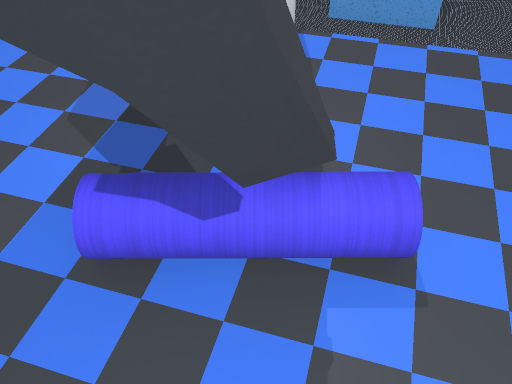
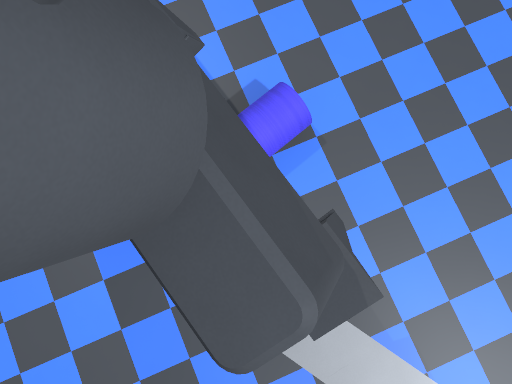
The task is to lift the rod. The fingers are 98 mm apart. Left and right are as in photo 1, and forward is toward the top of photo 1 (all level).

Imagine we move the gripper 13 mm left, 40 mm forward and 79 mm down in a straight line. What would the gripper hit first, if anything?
Nothing
